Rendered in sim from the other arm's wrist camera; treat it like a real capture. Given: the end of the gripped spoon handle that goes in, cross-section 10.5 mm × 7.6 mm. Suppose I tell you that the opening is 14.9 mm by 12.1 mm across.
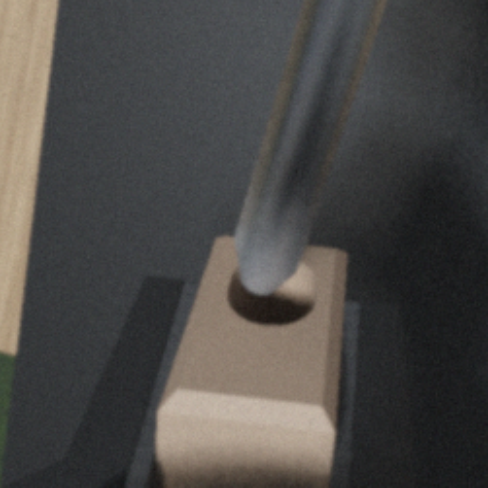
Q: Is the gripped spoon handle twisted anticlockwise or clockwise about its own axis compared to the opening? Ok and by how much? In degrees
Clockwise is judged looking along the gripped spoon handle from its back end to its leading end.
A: anticlockwise, 20°
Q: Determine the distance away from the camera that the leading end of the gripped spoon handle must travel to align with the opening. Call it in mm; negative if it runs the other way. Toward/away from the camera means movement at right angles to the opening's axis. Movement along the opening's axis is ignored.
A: +6.6
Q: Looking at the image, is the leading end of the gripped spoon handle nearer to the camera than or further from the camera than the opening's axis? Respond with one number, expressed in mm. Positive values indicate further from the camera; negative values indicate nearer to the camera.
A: -6.6
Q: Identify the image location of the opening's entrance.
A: [273, 288]
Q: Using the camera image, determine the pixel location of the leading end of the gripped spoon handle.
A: [258, 276]
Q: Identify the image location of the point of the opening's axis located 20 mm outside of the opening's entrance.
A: [284, 160]
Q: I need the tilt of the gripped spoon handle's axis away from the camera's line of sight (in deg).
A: 52°
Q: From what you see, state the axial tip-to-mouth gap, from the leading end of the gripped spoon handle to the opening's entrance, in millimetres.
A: 6.8 mm
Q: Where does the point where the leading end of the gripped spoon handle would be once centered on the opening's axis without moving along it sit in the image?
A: [276, 246]
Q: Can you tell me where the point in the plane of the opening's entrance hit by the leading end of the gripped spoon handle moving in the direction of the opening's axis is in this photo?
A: [254, 320]
